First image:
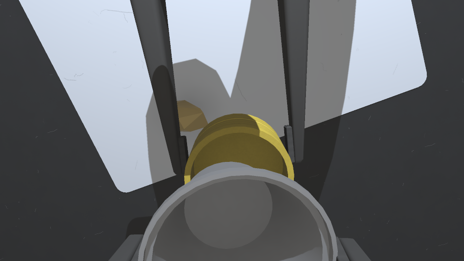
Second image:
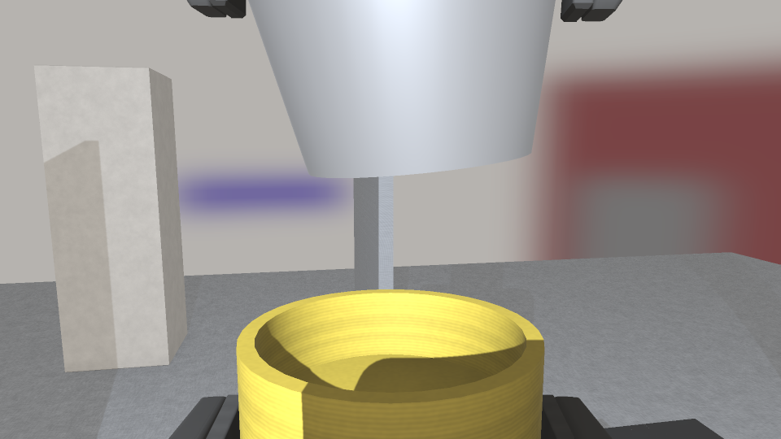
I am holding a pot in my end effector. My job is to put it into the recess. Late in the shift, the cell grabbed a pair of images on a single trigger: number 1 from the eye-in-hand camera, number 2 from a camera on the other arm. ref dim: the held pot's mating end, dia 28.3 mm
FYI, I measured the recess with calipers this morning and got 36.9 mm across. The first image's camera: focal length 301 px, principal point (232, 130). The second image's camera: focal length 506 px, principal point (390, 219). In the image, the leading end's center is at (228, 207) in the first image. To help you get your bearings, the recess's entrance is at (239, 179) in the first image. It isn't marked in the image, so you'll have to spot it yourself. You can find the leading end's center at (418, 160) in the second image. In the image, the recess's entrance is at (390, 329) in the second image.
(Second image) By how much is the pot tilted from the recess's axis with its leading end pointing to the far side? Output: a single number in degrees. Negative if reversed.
4

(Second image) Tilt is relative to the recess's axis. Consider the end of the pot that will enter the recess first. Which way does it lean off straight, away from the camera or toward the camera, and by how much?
Away from the camera, 4°
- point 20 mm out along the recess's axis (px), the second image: (390, 187)

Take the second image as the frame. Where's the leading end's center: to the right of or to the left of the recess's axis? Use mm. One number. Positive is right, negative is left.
3.7

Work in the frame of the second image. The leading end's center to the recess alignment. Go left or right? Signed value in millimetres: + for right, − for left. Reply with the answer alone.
-3.7
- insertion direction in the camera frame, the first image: [0.00, -0.26, 0.97]
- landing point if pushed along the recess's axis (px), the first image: (229, 175)
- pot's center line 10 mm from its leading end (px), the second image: (411, 81)
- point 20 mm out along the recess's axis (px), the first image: (240, 206)
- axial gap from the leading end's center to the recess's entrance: 23.6 mm
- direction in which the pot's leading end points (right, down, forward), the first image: [-0.10, -0.19, 0.98]

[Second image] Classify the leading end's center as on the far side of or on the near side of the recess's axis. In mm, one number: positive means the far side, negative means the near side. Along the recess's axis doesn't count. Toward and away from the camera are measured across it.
-2.1

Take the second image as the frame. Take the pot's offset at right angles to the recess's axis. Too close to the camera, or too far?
Too close.
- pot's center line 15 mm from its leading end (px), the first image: (233, 233)
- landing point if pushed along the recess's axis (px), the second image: (417, 335)
